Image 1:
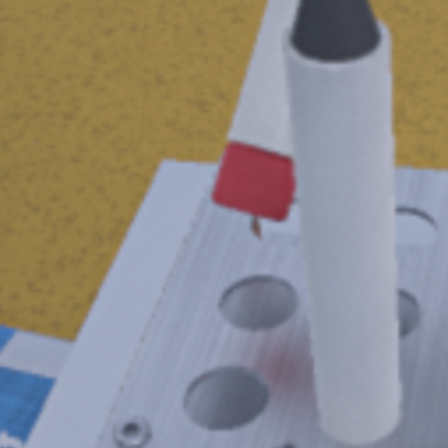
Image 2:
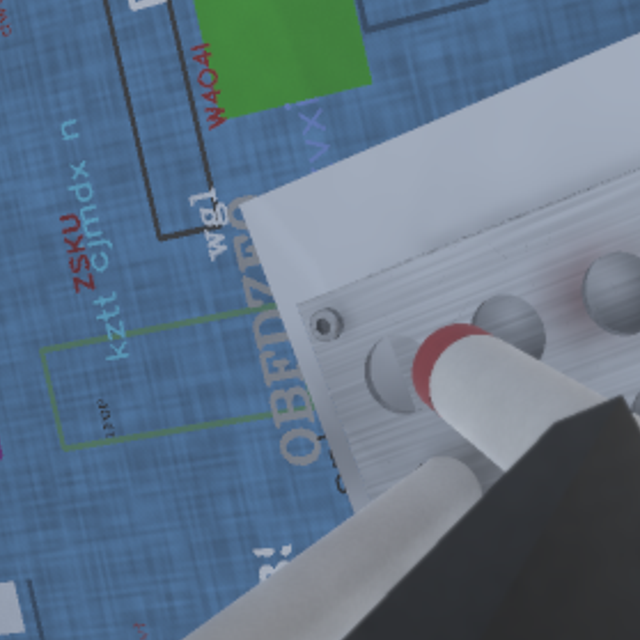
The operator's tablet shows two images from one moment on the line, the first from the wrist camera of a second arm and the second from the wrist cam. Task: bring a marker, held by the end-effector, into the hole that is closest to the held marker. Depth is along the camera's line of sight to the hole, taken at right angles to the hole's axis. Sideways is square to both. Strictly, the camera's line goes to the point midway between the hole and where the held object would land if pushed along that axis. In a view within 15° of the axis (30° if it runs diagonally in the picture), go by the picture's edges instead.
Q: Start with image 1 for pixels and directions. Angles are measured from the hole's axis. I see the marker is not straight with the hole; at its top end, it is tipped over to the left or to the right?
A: It is tipped to the right.

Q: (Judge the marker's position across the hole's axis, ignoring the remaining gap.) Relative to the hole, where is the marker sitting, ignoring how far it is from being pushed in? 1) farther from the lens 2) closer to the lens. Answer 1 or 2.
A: 1

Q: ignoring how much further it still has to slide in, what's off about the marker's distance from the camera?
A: it's too far

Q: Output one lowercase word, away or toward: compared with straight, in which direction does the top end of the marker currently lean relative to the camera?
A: away

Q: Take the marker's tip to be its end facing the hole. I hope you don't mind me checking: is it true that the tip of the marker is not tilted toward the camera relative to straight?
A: No
